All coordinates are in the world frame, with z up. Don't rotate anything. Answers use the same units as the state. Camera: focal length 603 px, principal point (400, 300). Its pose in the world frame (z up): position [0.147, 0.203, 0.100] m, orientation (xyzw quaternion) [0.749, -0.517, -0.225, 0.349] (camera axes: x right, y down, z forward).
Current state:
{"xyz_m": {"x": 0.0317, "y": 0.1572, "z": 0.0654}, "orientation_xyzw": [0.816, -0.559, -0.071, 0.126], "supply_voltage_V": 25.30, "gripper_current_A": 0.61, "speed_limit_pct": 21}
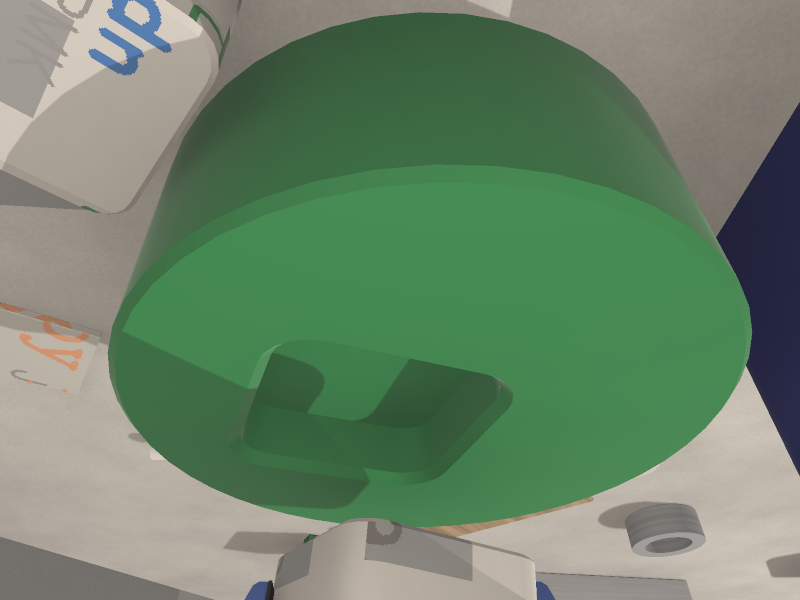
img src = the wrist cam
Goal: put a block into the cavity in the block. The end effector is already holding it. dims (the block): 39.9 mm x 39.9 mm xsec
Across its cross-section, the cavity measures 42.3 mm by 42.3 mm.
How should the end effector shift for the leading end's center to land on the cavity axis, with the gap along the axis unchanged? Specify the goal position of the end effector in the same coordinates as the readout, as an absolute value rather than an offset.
{"x": 0.0485, "y": 0.1709, "z": 0.0654}
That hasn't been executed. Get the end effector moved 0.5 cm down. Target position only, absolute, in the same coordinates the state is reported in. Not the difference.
{"x": 0.0317, "y": 0.1572, "z": 0.0604}
